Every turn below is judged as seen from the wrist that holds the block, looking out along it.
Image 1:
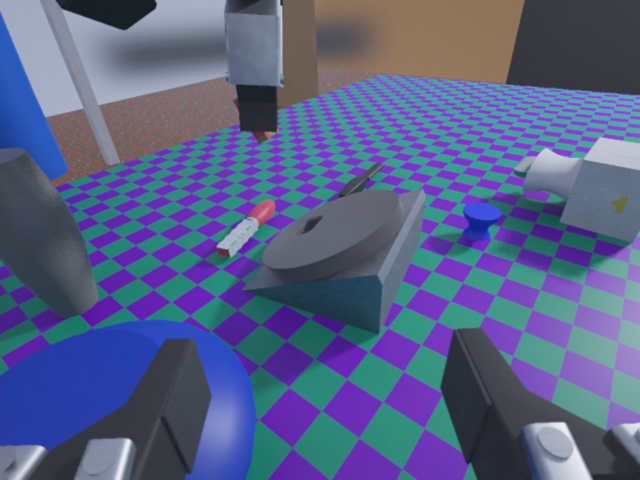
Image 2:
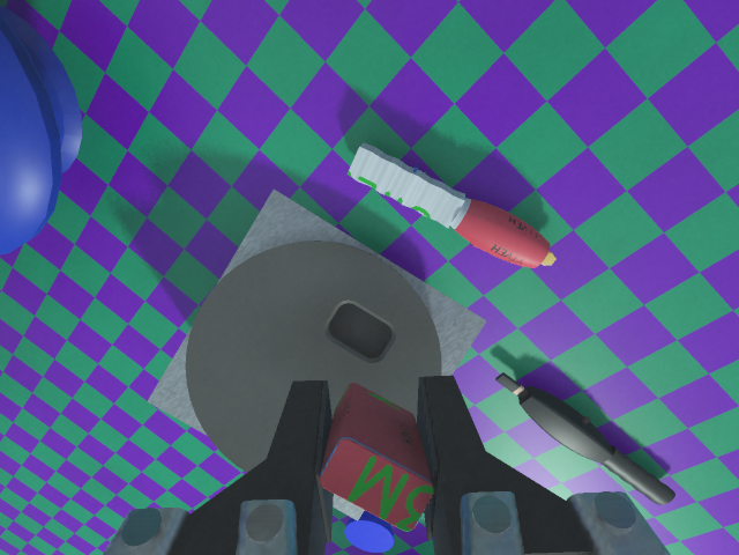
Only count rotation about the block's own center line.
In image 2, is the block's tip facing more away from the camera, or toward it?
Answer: away

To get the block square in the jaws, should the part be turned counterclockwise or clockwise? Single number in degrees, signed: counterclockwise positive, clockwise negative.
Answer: 31
